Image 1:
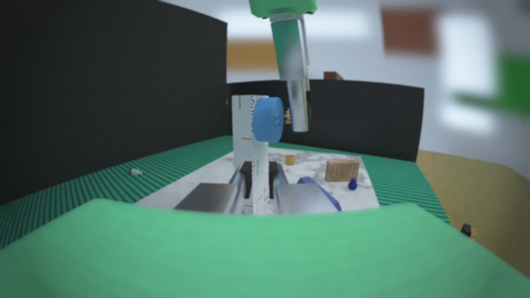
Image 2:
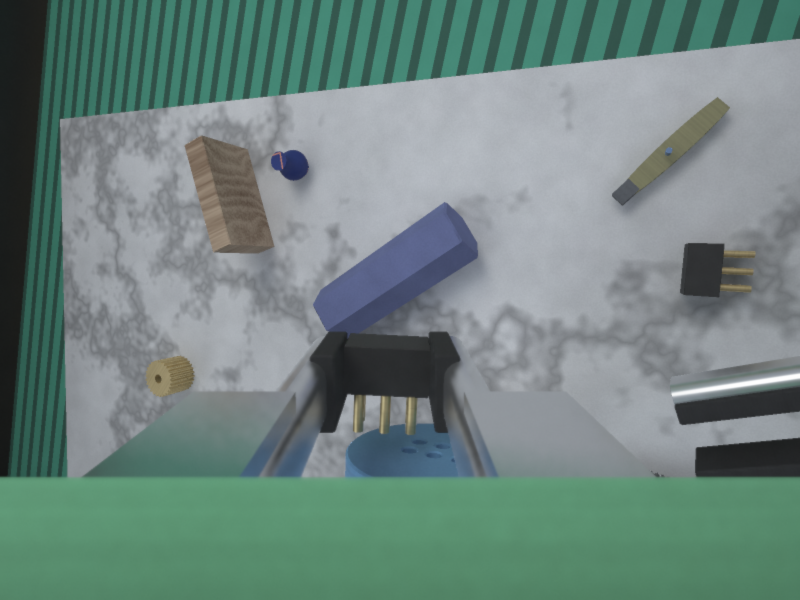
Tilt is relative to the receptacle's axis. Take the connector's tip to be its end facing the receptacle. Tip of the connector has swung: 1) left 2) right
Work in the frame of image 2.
1
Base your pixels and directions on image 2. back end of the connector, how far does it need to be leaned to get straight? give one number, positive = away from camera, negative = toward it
+4°
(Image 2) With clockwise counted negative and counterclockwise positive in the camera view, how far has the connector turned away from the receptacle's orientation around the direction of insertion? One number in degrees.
+24°
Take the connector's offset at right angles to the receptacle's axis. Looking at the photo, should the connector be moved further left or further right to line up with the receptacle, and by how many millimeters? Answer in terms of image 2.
Further right, 17 mm
